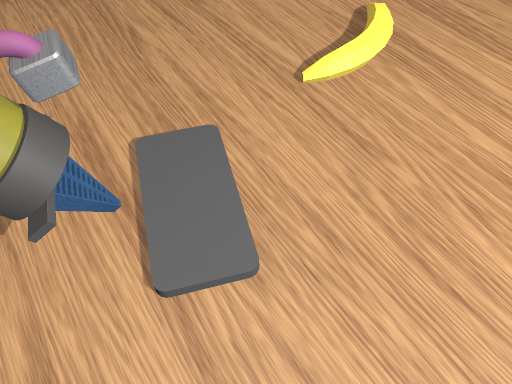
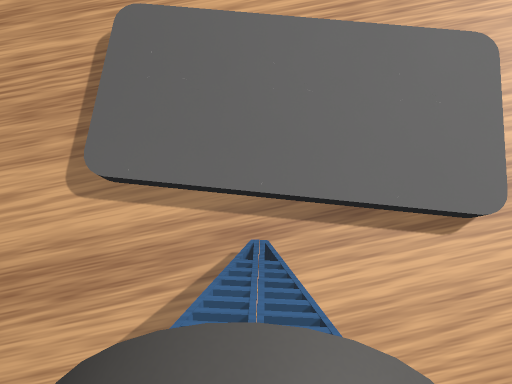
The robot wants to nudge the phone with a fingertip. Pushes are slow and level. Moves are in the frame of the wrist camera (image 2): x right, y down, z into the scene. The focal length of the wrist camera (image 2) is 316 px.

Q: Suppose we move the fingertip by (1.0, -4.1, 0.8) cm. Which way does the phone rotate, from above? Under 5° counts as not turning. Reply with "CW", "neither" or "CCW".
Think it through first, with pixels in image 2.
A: The push goes from (259, 249) to (283, 144).
In image 2, it goes mostly up.
The center of mass is at (296, 106).
The push's line passes through the center of mass.
Pushing up, through the center of mass, slides it with almost no turn.
Answer: neither
